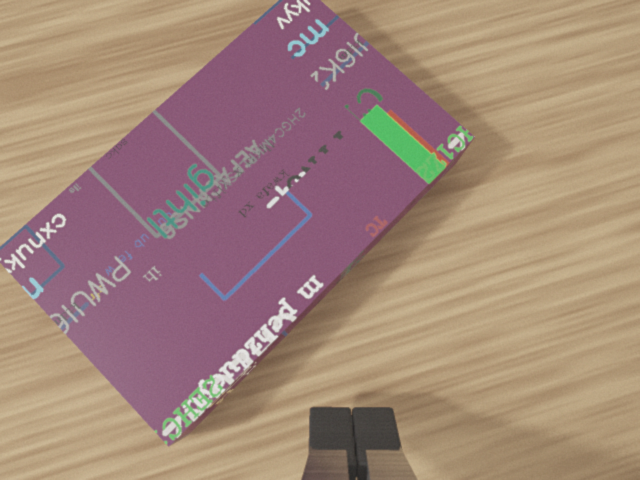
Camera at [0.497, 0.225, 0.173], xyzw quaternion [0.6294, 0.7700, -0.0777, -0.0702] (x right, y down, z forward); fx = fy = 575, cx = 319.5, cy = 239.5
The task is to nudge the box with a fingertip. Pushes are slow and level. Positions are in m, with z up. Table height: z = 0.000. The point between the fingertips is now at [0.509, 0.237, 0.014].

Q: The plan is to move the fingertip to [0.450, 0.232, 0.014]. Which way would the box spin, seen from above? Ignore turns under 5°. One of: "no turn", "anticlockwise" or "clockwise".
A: anticlockwise

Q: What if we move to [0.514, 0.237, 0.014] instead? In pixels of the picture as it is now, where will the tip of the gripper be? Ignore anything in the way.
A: [347, 436]

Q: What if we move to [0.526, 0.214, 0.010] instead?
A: [252, 462]

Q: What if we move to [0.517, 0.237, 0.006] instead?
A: [343, 443]
